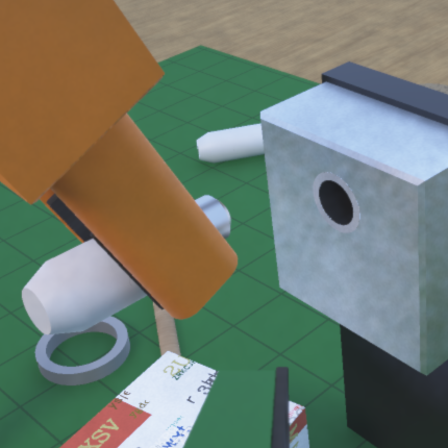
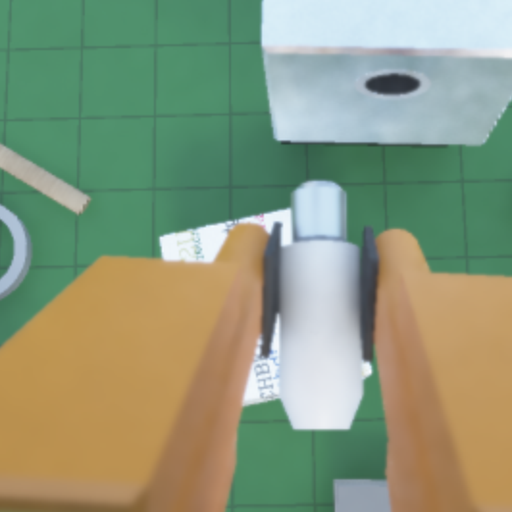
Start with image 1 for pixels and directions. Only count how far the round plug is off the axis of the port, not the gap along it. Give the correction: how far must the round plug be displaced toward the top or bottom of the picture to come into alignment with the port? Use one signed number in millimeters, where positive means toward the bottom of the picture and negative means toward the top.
+11 mm

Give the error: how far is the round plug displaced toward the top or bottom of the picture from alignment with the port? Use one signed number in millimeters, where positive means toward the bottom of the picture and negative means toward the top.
-11 mm

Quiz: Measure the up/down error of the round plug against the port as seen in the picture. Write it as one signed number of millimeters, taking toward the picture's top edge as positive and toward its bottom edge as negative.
+11 mm

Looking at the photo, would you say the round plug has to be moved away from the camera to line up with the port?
No

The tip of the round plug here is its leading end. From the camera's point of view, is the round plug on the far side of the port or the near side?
The far side

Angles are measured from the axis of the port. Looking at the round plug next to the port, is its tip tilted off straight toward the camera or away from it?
Its tip is tilted off away from the camera.

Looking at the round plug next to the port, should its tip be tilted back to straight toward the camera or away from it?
Its tip should be tilted back toward the camera.

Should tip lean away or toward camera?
toward
